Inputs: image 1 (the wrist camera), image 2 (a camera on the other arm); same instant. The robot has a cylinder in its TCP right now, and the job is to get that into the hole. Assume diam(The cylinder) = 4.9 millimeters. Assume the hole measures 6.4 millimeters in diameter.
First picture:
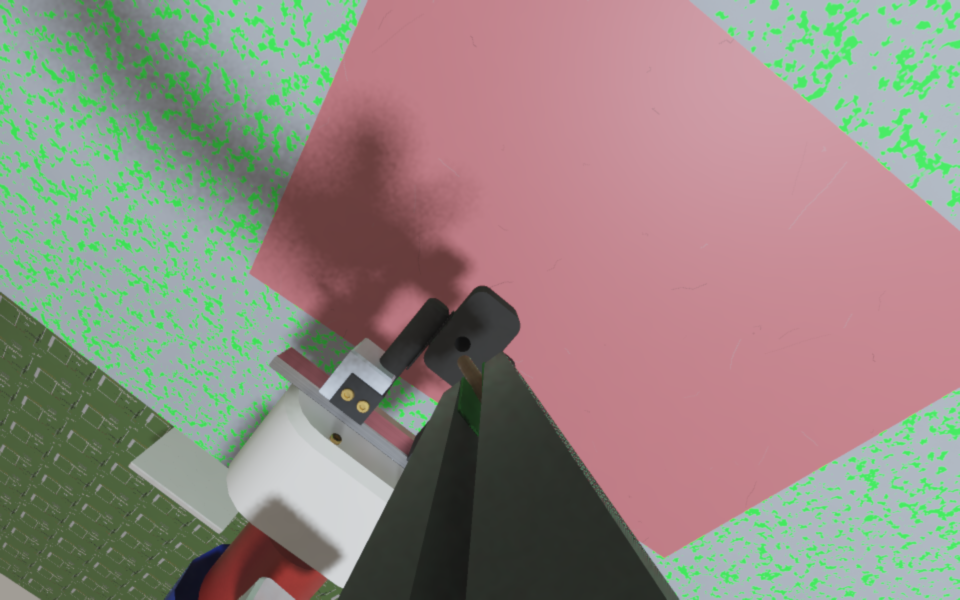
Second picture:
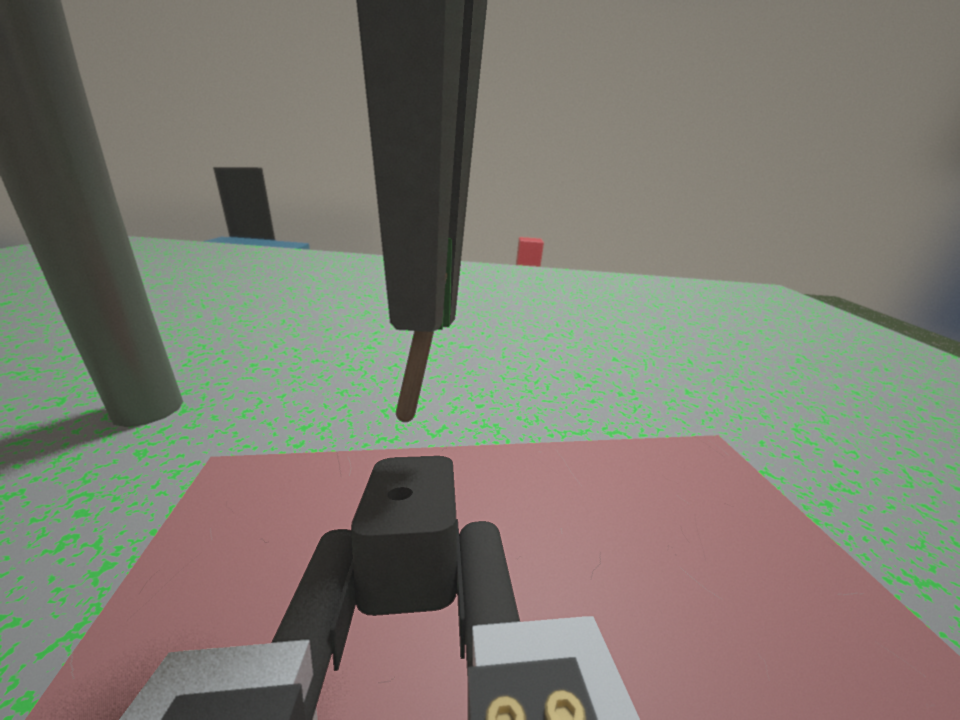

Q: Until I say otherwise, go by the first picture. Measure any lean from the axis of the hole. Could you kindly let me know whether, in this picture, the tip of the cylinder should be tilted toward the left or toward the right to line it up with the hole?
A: The tip should be tilted toward the right.
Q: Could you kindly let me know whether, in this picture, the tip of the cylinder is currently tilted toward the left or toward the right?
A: The tip is tilted toward the left.
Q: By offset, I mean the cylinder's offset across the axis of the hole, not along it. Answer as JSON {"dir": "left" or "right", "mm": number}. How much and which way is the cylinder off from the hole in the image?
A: {"dir": "right", "mm": 1}
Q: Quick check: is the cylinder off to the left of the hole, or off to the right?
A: It's off to the right.
